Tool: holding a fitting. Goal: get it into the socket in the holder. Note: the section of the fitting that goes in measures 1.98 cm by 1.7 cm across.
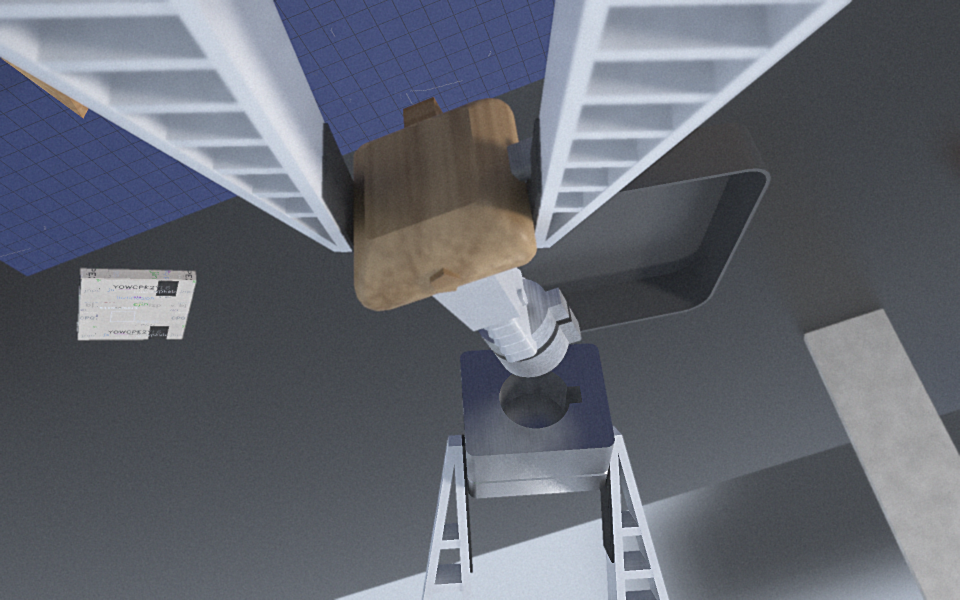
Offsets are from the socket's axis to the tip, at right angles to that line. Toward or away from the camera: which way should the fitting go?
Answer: Toward the camera

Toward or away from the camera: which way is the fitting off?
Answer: Away from the camera

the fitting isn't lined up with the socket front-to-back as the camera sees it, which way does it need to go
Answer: forward, toward the camera

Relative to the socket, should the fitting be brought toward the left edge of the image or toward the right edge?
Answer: It should be brought toward the right edge.

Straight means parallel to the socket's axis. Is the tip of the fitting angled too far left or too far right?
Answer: Too far right

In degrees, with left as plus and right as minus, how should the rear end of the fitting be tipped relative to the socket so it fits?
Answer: -21°

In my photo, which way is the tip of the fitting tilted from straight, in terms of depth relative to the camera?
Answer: Away from the camera

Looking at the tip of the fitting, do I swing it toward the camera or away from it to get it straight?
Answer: Toward
